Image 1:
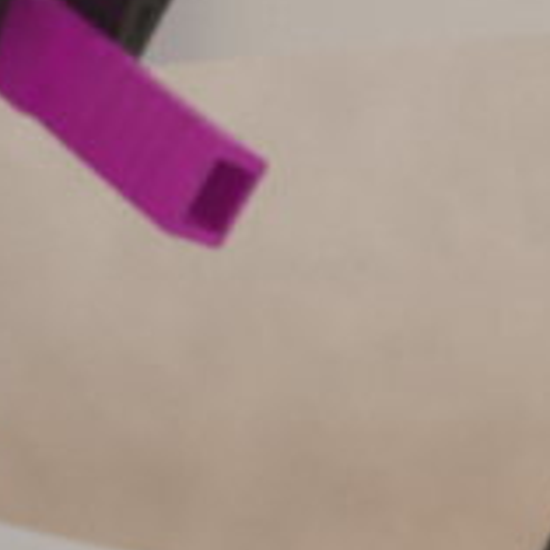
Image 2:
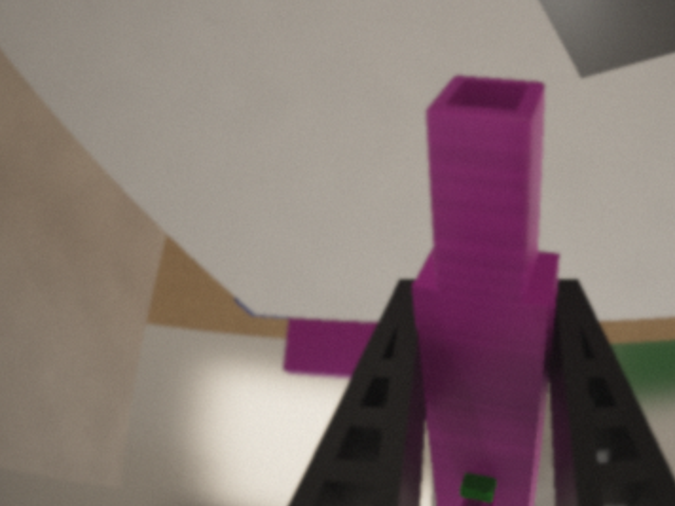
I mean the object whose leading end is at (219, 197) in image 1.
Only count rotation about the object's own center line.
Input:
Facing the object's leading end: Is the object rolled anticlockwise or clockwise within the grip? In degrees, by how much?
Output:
Clockwise, 13.1°
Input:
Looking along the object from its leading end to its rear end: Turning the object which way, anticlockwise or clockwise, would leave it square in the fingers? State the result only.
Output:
Anticlockwise
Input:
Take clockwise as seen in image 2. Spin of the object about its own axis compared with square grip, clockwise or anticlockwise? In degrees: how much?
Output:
Clockwise, 13.1°
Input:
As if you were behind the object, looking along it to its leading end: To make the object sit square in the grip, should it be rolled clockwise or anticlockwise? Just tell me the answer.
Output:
Clockwise
